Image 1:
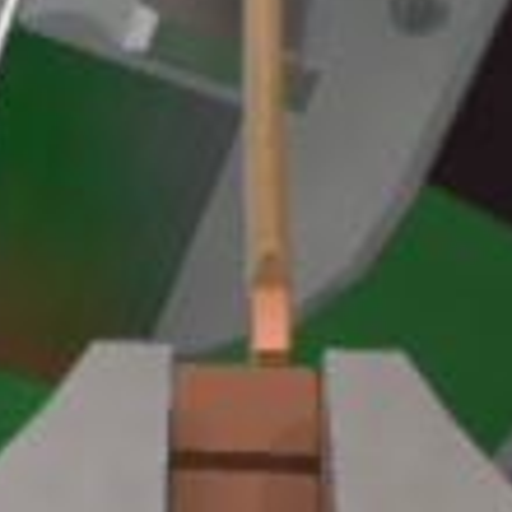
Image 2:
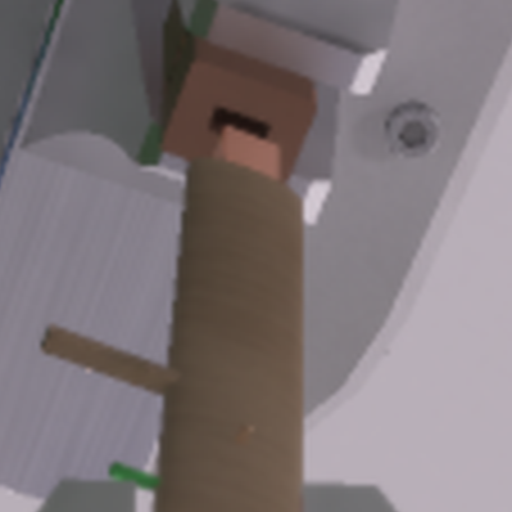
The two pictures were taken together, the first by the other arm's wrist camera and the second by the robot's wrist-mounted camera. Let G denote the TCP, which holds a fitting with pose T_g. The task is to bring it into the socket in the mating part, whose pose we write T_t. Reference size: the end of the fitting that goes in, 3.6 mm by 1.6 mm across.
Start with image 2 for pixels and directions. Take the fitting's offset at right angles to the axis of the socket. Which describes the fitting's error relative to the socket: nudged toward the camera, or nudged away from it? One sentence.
It's nudged toward the camera.

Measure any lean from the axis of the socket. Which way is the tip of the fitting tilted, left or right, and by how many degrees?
Right, 2 degrees

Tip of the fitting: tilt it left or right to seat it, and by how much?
Left by 2°

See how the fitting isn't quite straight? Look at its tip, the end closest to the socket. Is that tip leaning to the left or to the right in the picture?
Right
